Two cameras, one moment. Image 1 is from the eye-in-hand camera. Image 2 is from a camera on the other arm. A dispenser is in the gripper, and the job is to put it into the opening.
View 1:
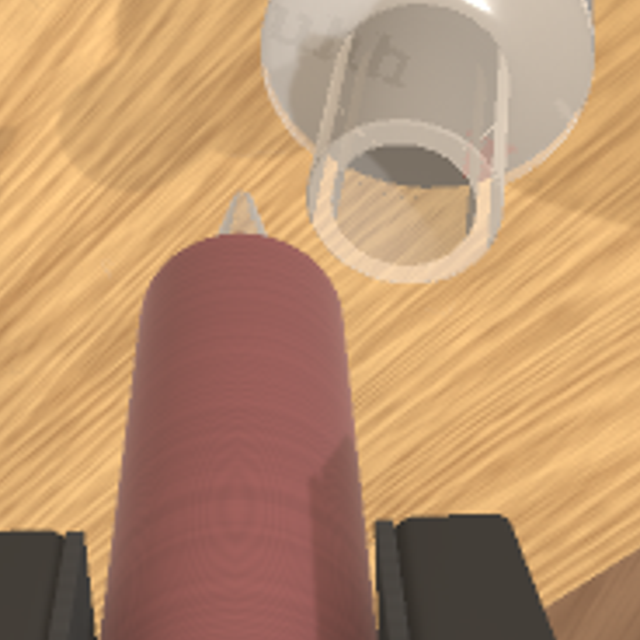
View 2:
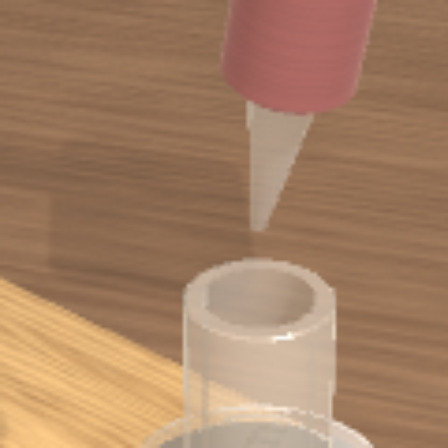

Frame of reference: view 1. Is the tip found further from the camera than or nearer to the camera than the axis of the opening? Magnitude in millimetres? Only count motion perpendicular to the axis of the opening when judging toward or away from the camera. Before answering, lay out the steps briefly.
View 1: tip at (242,199), opening at (403,206)
View 2: tip at (257,227), opening at (259,297)
Let g be the gap along the axis, d the offset away from view 1's camera, and s the offset to the right in view 1
s ≈ -18.6 mm
In view 1 it looks 2.0 mm out along the axis: 0.56 g + 0.83 d + 0.07 s = 2.0
In view 2 it looks 11.1 mm out along the axis: 0.85 g + 0.07 d - 0.52 s = 11.1
Solving: g = 1.4 mm, d = 3.0 mm
So: further, 3.0 mm

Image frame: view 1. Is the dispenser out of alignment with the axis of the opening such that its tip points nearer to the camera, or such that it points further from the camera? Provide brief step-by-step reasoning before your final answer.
Tip at (242,199)
50 mm back along its center line: (240,436)
If it were straight, that would be at (156,495)
The difference has a component of 67.6 px nearer to the camera
At about 8.03 px/mm, that's 67.6 / 8.03 = 8.4 mm
Its tail end leans asin(8.4 / 50) = 10° that way, so its tip points further from the camera
So: further

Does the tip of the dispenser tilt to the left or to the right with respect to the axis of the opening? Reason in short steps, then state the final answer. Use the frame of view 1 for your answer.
Tip at (242,199)
50 mm back along its center line: (240,436)
If it were straight, that would be at (156,495)
The difference has a component of 71.4 px to the right
At about 10.89 px/mm, that's 71.4 / 10.89 = 6.6 mm
Its tail end leans asin(6.6 / 50) = 8° that way, so its tip points to the left
So: left

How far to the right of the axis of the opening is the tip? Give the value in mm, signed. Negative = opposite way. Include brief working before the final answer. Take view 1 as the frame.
Tip at (242,199), opening at (403,206)
Gap along the axis ≈ 1.4 mm
Pushed straight in, it lands at (244,193)
Its miss has a component of 157.8 px to the left
Scale that way ≈ 8.47 px/mm
Offset = 157.8 / 8.47 = 18.6 mm
So: -18.6
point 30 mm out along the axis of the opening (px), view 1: (380,368)
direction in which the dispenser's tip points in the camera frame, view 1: [0.04, -0.39, 0.92]
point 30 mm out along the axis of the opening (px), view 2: (261,117)
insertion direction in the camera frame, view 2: [0.01, 0.88, 0.47]
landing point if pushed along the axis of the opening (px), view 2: (257,234)

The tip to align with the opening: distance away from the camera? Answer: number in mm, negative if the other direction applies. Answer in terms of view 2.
-18.9

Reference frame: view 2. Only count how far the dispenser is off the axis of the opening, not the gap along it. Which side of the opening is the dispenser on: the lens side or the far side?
the far side
